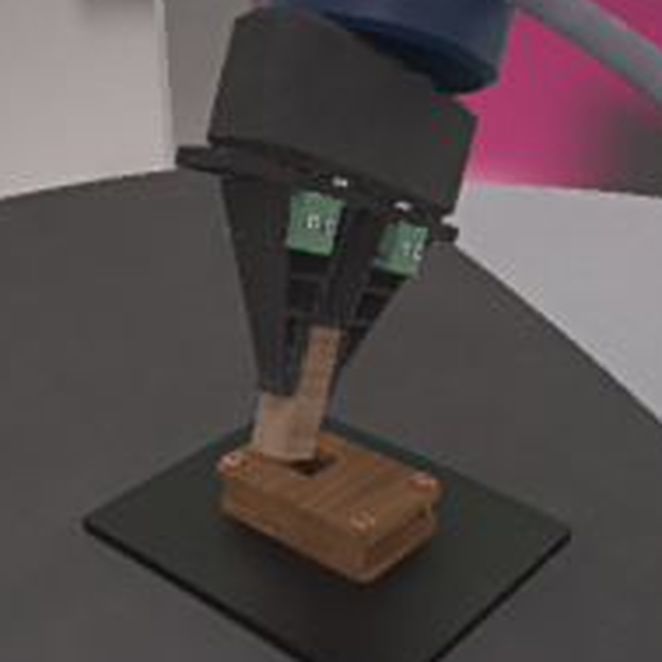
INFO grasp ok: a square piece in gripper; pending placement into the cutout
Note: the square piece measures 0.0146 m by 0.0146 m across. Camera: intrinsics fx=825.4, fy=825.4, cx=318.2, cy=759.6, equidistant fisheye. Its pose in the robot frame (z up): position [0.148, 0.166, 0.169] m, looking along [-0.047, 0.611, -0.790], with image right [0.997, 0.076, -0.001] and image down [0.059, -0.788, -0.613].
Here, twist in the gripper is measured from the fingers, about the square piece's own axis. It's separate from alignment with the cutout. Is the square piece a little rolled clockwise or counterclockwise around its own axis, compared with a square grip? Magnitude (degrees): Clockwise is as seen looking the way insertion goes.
Can't tell exactly from this view: somewhere between 33° clockwise and 4° counterclockwise. A closer look or another angle would help.
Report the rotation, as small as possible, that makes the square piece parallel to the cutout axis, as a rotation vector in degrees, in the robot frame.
[19, -11, 0]
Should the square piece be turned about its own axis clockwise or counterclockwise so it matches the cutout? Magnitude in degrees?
Hard to tell from this view: probably between 24° clockwise and 12° counterclockwise. I'd look again from closer, or from another side.
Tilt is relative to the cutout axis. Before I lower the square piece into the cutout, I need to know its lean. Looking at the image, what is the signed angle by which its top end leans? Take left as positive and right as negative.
-13°
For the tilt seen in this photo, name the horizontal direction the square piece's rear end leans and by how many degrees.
Right, 13°
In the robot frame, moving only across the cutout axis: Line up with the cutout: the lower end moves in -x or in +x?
+x
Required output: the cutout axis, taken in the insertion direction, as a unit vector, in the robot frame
[0.00, 0.00, -1.00]
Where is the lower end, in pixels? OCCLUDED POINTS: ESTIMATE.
[281, 452]
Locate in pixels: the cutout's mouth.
[308, 460]
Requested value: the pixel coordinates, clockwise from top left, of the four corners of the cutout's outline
[276, 461], [306, 444], [340, 459], [310, 477]
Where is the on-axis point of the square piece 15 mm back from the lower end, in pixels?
[290, 409]
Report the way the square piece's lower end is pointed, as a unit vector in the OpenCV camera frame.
[-0.21, 0.81, 0.55]
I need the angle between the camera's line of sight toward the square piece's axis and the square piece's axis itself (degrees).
77°
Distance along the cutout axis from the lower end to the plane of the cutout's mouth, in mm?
3.2 mm
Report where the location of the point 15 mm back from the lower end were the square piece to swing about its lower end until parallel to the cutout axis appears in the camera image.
[280, 413]
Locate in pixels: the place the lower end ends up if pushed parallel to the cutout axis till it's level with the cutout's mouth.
[281, 461]
